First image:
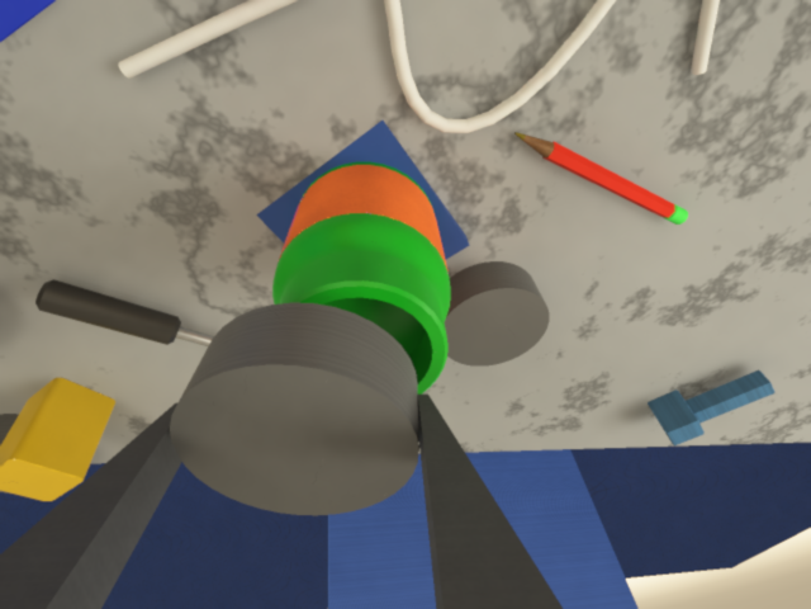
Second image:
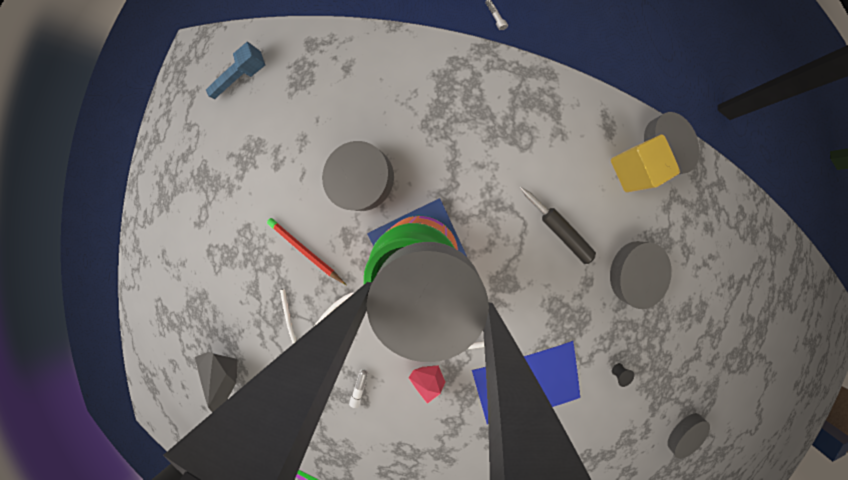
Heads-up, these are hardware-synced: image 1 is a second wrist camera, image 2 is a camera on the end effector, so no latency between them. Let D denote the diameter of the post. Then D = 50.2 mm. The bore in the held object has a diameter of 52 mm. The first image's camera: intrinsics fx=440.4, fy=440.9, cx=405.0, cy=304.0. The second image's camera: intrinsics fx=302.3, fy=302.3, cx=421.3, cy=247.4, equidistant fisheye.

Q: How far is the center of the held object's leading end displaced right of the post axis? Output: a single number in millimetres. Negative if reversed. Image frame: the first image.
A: -12
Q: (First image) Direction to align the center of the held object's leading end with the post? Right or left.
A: right
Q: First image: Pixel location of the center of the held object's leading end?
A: [312, 386]
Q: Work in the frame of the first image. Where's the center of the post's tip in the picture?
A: [359, 356]
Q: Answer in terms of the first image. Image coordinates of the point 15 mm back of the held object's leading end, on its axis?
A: [301, 434]
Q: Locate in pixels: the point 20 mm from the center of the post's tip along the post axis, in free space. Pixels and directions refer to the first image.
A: [356, 413]
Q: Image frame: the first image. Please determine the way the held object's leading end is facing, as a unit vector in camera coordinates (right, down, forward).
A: [0.00, -0.60, 0.80]
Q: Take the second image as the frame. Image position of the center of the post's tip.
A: [407, 284]
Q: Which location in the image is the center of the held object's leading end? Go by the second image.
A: [428, 294]
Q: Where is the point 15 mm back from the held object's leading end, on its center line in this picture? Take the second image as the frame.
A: [427, 306]
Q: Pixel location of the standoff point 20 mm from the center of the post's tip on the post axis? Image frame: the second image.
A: [402, 297]
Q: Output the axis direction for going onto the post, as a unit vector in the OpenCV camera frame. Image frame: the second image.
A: [0.08, -0.21, 0.98]
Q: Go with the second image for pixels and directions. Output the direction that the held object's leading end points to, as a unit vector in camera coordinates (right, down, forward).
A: [0.04, -0.21, 0.98]
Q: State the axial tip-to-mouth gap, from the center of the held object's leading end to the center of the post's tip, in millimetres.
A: 11 mm
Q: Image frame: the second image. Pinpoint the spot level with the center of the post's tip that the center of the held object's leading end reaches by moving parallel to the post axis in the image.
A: [429, 287]
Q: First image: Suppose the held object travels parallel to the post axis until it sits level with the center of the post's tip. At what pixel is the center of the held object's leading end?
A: [317, 358]
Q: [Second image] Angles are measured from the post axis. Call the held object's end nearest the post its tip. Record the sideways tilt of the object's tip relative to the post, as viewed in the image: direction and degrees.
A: Left, 3°
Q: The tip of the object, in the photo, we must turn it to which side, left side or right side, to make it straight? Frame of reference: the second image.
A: right
